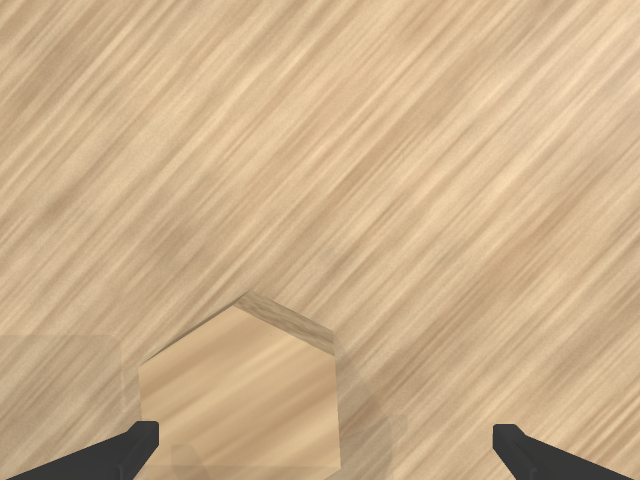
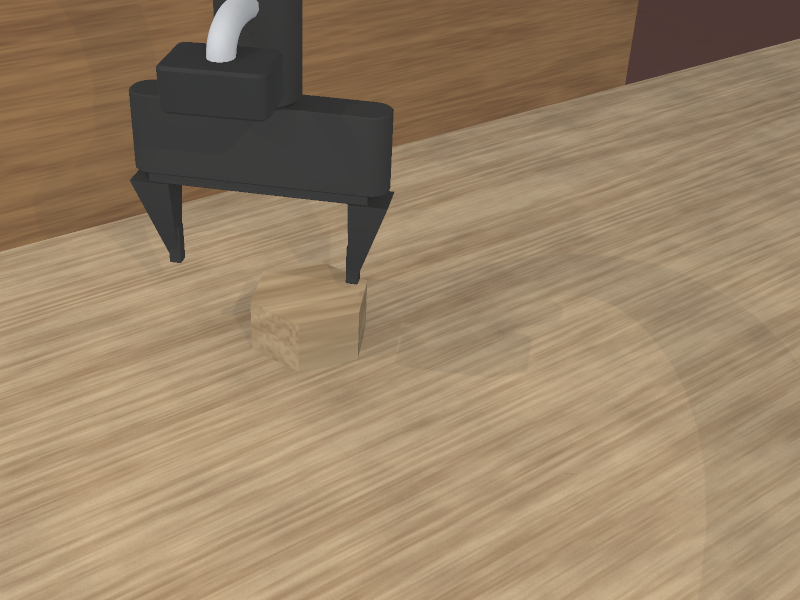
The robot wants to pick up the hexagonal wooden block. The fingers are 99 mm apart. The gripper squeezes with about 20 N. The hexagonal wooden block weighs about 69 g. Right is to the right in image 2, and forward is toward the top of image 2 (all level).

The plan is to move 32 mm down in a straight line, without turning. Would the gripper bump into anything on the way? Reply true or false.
true
